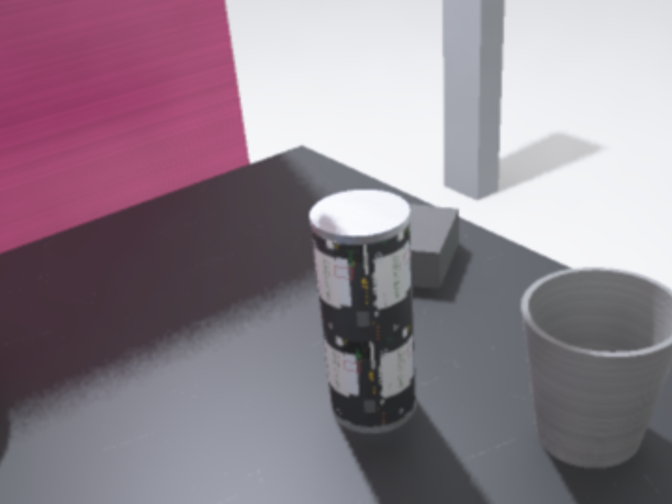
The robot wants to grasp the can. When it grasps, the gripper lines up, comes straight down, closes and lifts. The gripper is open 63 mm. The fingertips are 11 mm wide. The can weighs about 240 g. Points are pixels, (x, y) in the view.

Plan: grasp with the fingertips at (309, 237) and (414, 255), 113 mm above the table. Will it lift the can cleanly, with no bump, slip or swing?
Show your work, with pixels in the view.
Way in: clear.
The fingers overlap it by 21 mm from their tips.
Width at the pads: 52 mm
Once gripped, the pads press on it head-on.
Weight: about 240 g
Center of mass: (367, 316), 1 mm horizontally from the middle of where it's gripped
The pads can hold that.
Answer: Yes.
